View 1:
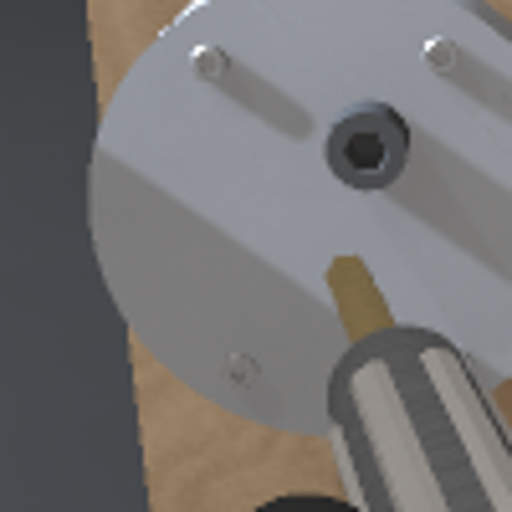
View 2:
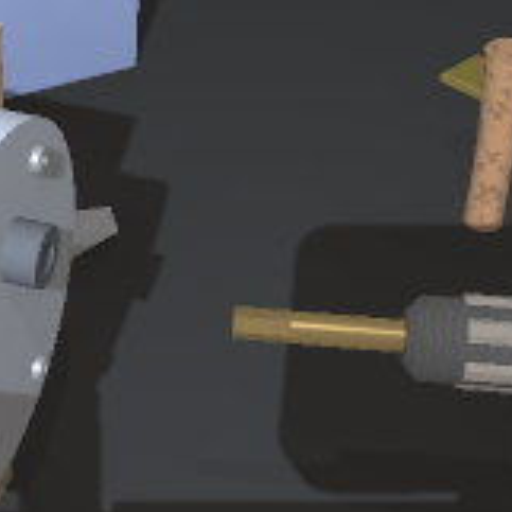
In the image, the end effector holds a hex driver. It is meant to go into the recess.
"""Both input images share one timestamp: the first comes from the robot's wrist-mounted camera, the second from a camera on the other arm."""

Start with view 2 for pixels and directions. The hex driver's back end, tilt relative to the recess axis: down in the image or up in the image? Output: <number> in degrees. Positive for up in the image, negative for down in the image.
8.2
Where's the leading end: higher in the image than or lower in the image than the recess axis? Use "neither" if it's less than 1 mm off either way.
lower
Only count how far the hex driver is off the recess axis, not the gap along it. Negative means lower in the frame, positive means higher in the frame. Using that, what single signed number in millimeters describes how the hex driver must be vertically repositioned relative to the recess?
+3.9 mm
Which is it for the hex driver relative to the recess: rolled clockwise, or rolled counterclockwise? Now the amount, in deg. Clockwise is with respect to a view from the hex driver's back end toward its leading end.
Hard to tell from this view: somewhere between 27.0° clockwise and 4.0° counterclockwise. I'd look again from closer, or from another side.
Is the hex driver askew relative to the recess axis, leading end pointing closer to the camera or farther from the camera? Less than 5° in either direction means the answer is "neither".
closer
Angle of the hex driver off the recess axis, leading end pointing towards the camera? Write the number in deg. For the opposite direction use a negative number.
12.4
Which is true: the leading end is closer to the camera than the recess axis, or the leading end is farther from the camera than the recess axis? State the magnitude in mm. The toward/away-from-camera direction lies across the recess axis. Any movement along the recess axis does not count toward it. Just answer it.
3.4 mm farther
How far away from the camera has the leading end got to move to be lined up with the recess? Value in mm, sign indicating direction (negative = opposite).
-3.4
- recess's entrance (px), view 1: (366, 152)
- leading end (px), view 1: (346, 272)
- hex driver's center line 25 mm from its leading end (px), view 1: (383, 357)
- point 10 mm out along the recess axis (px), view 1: (360, 173)
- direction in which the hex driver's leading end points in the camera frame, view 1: [-0.27, -0.33, 0.91]
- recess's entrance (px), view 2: (47, 257)
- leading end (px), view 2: (232, 322)
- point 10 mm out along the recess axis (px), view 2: (100, 269)
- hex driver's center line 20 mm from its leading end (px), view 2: (345, 331)
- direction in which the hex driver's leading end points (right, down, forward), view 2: [-1.00, -0.08, -0.02]
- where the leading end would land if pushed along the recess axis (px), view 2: (47, 279)
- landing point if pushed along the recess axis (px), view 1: (369, 185)
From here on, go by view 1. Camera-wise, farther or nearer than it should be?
Farther
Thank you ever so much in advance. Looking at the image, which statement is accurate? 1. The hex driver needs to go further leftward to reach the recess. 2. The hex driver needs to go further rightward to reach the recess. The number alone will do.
1
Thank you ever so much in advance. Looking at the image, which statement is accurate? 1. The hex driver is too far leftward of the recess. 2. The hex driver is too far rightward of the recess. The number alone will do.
2
